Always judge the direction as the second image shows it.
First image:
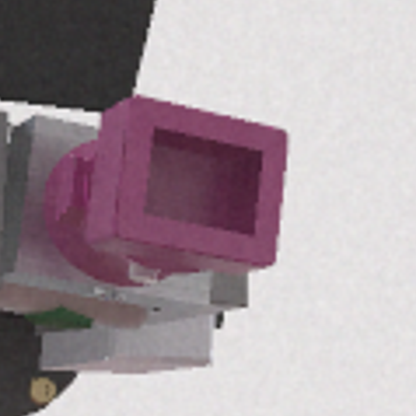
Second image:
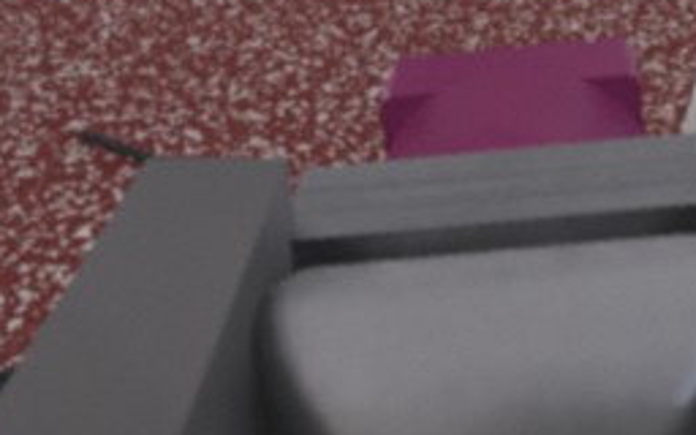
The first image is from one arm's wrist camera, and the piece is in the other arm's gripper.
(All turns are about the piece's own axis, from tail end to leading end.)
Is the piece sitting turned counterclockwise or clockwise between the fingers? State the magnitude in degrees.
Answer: Counterclockwise, 5.7°
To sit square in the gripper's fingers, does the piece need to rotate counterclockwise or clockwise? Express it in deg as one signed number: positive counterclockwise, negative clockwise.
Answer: -5.7
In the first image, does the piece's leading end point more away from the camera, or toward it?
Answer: Toward
